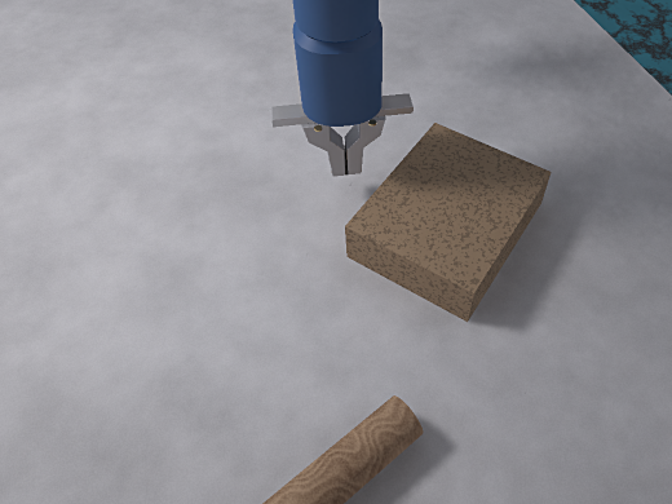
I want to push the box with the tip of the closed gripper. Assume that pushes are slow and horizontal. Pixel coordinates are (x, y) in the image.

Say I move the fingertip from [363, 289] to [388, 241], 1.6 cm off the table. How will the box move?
It slides, and turns clockwise by about 10° (seen from above).
